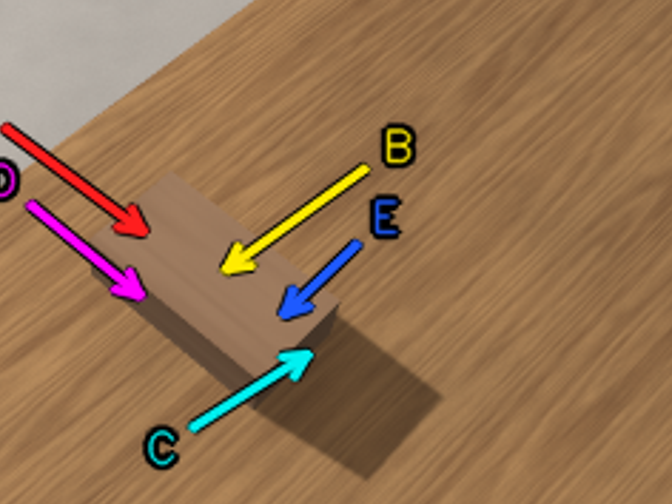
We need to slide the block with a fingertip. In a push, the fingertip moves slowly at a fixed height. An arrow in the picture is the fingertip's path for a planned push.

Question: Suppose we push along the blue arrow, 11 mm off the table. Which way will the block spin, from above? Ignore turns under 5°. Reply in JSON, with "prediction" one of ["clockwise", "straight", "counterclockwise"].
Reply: {"prediction": "clockwise"}
